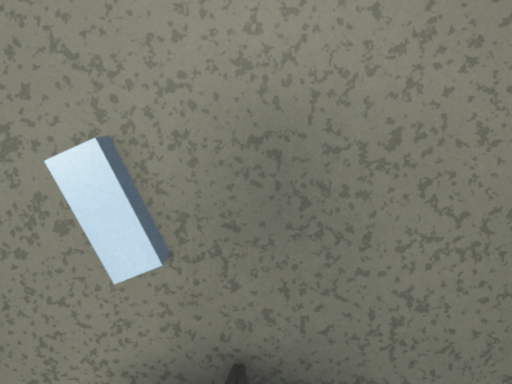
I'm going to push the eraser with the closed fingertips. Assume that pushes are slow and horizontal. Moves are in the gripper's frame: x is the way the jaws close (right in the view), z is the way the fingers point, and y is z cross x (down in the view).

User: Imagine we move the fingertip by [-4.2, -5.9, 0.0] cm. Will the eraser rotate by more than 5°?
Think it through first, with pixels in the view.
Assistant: The push goes from [238, 368] to [129, 236].
In the view, it goes mostly up.
The center of mass is at [111, 210].
The push's line passes through the center of mass.
Pushing up, through the center of mass, slides it with almost no turn.
Answer: No.

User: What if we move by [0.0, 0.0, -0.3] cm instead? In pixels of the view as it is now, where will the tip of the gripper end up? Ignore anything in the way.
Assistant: [238, 374]

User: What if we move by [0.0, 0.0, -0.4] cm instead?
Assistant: [238, 374]
